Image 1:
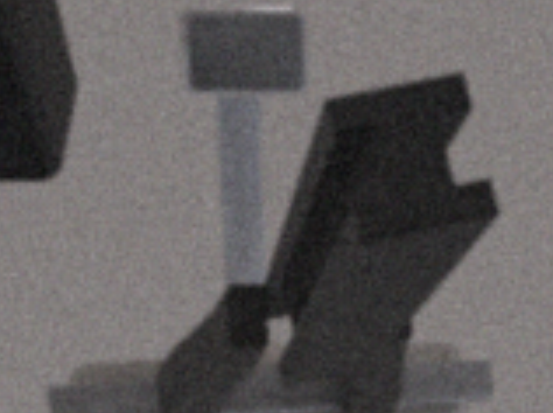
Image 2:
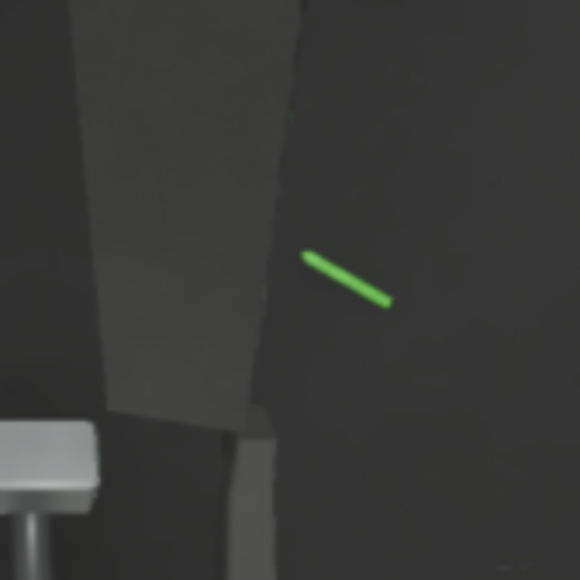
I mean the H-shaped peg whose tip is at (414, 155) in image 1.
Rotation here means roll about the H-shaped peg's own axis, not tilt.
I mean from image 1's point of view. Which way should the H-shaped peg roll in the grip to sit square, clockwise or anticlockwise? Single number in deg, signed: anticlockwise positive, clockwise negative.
-10

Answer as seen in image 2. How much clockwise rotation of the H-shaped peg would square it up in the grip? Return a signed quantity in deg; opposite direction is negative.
-10

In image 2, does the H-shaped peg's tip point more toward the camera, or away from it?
away
